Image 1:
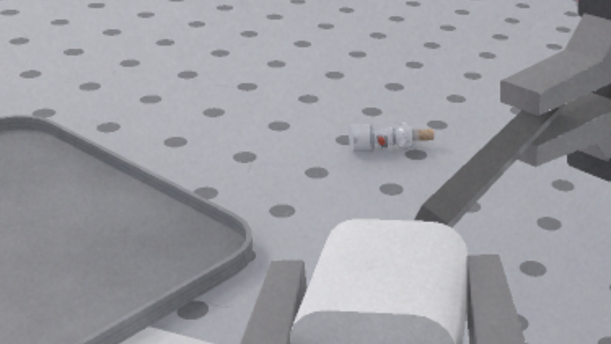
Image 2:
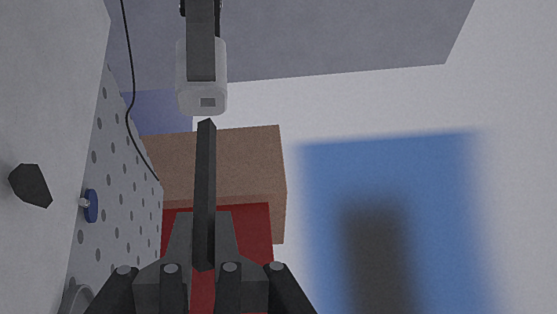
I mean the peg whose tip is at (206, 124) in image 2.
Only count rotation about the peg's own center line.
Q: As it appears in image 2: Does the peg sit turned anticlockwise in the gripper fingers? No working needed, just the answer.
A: Yes
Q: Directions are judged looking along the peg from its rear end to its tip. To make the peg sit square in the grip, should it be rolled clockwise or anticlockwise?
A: Clockwise
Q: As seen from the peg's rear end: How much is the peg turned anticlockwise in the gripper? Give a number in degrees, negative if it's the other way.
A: +26
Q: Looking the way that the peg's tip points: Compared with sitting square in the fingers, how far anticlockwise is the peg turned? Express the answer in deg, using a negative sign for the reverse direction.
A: +26
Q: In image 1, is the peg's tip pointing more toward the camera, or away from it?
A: Toward
